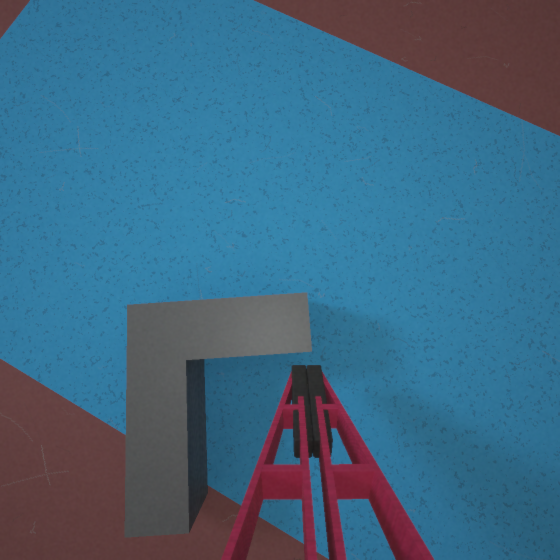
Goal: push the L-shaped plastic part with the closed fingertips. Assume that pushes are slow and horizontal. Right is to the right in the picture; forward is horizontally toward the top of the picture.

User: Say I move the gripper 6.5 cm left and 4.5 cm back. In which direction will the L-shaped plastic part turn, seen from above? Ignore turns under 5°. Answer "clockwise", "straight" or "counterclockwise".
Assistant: clockwise

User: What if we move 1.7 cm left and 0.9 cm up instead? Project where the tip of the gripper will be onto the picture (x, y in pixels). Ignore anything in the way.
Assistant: [269, 375]

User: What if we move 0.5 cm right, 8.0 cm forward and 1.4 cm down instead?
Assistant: [311, 221]

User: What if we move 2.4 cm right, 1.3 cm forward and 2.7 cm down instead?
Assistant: [344, 342]
